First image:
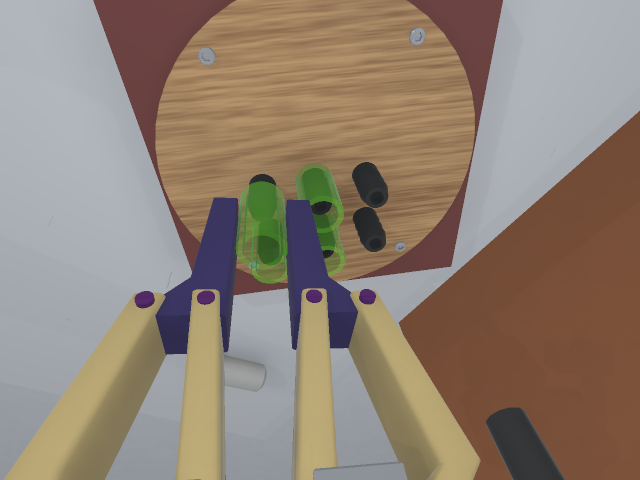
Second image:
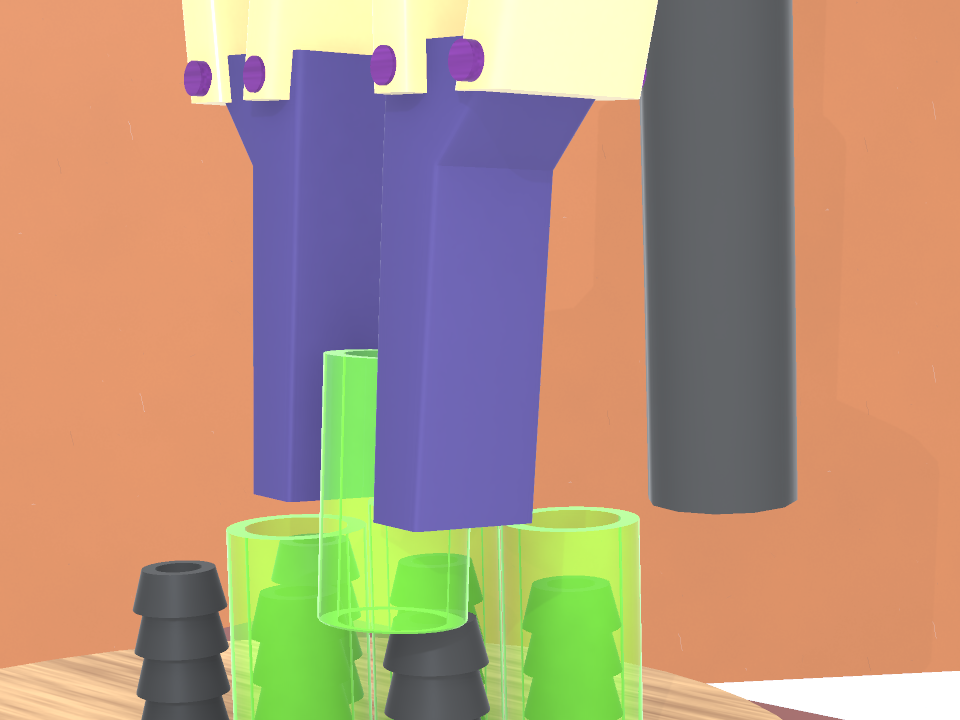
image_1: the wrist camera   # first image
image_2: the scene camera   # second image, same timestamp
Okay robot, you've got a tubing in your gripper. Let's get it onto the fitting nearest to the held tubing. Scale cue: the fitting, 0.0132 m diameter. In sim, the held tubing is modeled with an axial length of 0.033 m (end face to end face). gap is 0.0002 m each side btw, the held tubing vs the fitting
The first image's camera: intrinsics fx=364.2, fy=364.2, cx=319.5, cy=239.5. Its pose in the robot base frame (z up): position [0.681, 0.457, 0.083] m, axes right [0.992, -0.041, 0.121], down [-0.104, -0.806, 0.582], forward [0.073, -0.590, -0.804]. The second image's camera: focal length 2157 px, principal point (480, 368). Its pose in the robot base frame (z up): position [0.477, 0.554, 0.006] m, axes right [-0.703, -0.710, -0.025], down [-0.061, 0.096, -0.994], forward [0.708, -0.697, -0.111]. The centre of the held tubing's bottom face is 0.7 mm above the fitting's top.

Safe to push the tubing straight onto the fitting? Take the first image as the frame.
No. Swing the tubing's rear end 3.8 degrees toward the viewer, pivoting on its leading end. Shift the tubing 6.3 mm away from the viewer. Then guide it straight on.
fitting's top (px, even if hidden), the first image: (262, 211)
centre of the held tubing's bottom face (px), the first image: (262, 200)
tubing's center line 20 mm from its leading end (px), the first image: (262, 228)
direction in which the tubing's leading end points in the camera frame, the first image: [-0.11, -0.64, 0.76]
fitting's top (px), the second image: (434, 618)
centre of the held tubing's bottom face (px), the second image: (392, 619)
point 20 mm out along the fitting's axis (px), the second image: (430, 458)
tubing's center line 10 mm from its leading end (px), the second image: (394, 538)
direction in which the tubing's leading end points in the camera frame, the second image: [-0.03, 1.00, 0.07]
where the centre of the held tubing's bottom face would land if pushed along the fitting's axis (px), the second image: (392, 625)
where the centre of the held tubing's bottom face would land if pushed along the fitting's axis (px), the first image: (262, 199)
